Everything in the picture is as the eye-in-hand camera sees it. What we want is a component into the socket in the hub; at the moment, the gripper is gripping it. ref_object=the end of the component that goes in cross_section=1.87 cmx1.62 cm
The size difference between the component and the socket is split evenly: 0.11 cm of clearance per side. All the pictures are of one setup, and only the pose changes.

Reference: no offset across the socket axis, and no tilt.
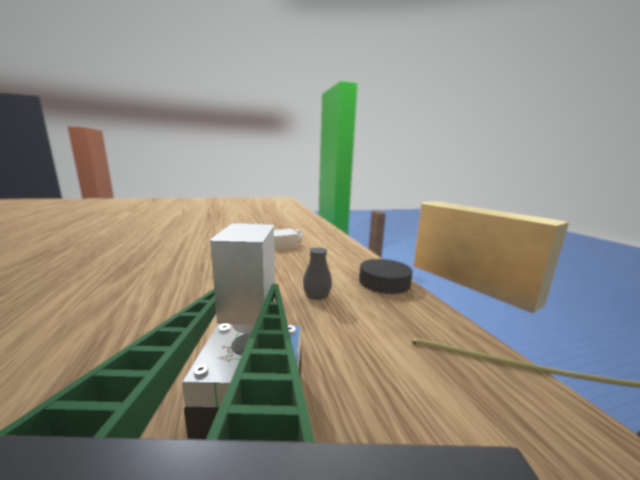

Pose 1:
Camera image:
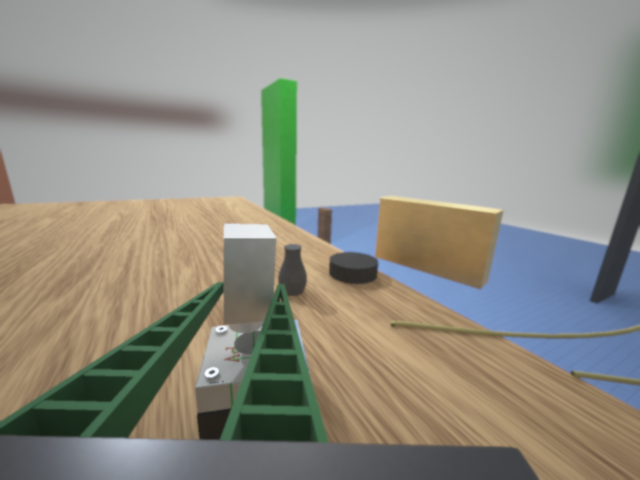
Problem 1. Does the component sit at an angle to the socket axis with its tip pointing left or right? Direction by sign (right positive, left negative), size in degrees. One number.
-4
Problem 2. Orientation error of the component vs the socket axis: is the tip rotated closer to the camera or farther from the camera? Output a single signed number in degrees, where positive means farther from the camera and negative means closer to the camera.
-2
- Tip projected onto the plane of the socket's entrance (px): (246, 342)
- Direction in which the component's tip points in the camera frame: [-0.08, 0.97, 0.23]

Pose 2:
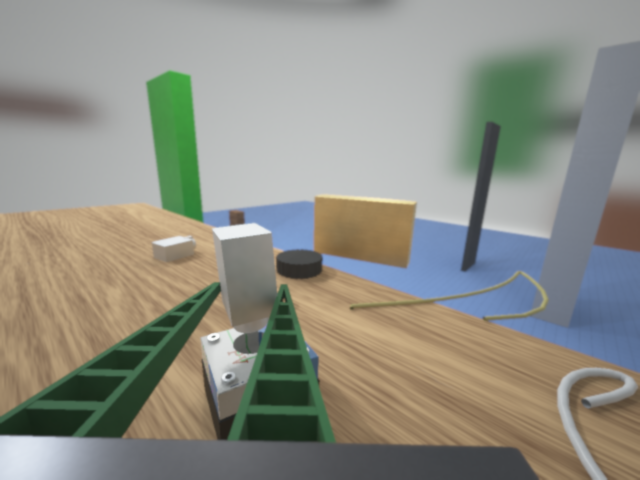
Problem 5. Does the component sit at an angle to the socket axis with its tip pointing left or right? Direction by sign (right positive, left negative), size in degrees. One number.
+4
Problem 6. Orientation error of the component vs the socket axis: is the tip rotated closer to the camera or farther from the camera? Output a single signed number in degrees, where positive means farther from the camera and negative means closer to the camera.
-3
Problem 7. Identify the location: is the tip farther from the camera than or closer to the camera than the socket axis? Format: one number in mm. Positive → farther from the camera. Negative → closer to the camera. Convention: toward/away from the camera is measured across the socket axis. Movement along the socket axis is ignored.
-3.0
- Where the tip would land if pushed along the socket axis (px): (251, 345)
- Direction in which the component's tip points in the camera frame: [0.05, 0.97, 0.23]
